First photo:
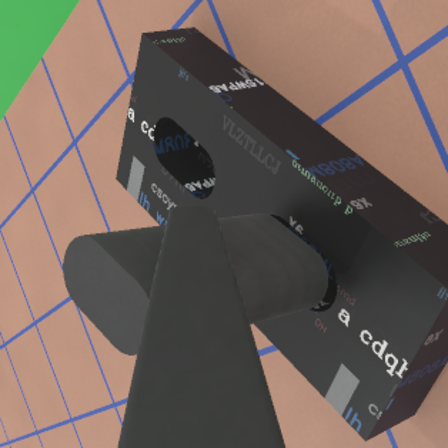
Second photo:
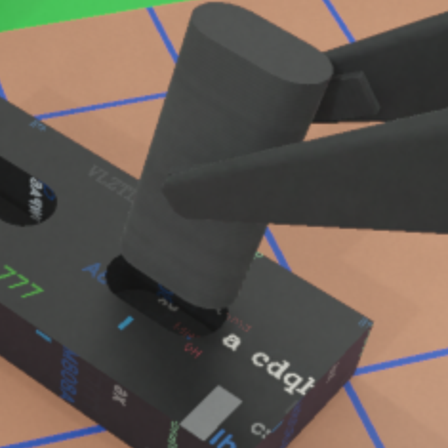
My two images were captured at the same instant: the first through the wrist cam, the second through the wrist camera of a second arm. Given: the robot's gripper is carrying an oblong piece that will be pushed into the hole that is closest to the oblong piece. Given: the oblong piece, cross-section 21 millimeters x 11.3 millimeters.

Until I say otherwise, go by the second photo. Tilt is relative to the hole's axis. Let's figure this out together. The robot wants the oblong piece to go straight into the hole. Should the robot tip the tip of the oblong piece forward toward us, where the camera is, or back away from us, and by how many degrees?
Back away from us, 8 degrees.
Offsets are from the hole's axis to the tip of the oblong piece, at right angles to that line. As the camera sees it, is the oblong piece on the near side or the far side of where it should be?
the far side
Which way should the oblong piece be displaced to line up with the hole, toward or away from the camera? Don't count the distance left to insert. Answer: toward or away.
toward
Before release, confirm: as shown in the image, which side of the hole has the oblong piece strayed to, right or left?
Right
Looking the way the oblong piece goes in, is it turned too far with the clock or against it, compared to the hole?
Against it
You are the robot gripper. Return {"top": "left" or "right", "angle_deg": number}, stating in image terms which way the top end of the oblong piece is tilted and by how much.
{"top": "right", "angle_deg": 8}
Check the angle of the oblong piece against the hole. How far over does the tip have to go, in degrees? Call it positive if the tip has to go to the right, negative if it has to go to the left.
+8°
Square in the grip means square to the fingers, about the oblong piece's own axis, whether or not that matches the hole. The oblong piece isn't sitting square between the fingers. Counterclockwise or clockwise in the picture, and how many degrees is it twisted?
Clockwise, 8°
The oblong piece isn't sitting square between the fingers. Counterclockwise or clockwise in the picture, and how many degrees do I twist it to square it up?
Counterclockwise, 8°
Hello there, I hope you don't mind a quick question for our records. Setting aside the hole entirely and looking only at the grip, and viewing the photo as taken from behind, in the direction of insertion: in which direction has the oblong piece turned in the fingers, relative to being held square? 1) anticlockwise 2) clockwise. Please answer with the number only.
2
